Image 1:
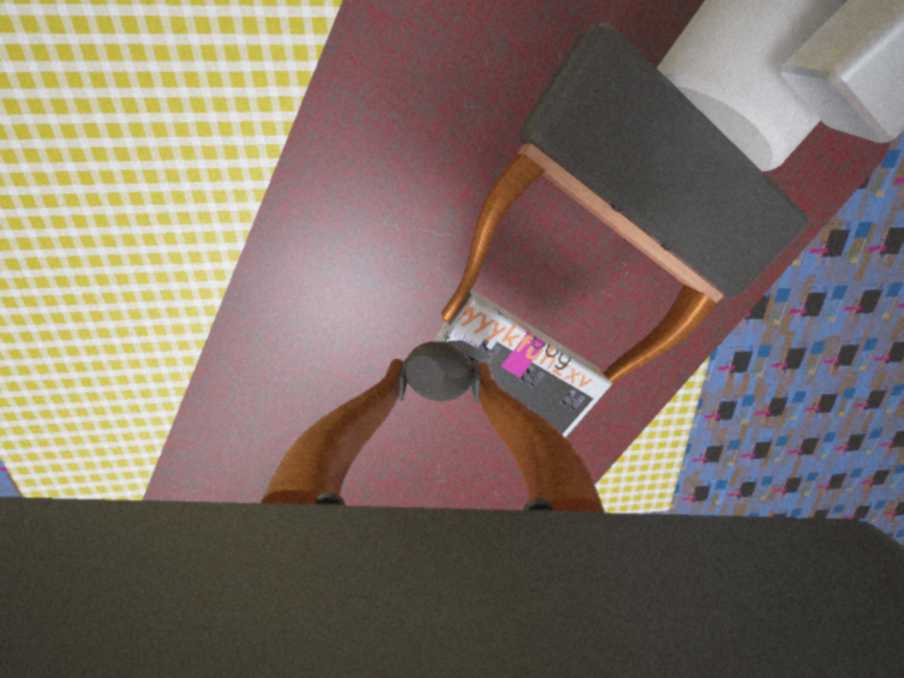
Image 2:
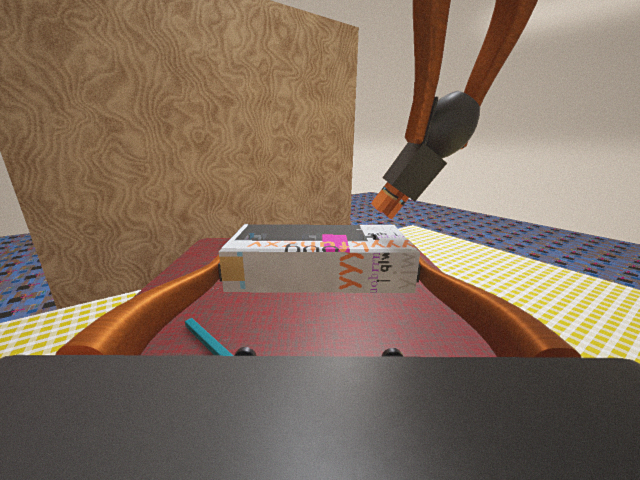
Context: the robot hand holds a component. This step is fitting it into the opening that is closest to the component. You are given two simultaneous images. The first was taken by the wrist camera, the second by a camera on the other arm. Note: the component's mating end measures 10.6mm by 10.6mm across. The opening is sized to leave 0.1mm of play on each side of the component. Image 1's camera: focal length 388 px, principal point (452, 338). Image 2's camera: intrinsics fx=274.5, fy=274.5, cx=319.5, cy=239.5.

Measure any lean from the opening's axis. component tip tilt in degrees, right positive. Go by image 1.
17

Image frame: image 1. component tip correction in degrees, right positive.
-17

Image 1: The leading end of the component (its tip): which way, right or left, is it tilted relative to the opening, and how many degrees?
Right, 17°

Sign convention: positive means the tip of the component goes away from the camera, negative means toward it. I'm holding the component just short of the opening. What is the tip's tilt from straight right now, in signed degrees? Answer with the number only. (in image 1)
29

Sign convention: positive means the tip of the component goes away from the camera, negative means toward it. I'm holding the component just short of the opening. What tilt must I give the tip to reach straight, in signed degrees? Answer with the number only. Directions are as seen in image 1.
-29

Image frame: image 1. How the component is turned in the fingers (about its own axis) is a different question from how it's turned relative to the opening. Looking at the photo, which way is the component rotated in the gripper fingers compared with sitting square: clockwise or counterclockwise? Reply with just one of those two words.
clockwise

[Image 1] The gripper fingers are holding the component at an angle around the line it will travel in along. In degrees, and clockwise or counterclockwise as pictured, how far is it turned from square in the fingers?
25 degrees, clockwise

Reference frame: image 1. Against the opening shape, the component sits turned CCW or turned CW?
CCW

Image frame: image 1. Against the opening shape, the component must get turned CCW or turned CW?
CW

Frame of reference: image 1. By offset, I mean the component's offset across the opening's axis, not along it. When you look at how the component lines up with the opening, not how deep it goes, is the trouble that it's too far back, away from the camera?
No

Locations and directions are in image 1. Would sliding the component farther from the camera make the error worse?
No

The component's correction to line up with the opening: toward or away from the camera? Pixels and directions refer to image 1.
Away

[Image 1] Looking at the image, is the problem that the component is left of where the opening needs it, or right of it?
It's left of it.
